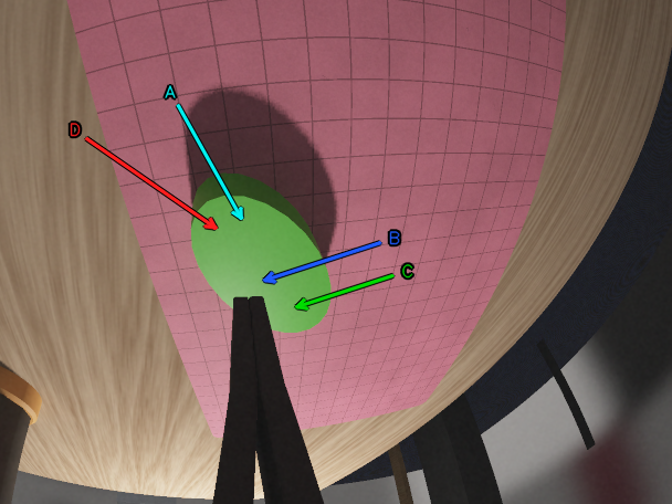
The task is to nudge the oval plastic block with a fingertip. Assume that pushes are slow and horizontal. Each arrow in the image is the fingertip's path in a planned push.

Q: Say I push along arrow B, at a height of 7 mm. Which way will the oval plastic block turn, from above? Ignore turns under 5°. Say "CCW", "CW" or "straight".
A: CW

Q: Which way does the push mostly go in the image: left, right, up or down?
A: left
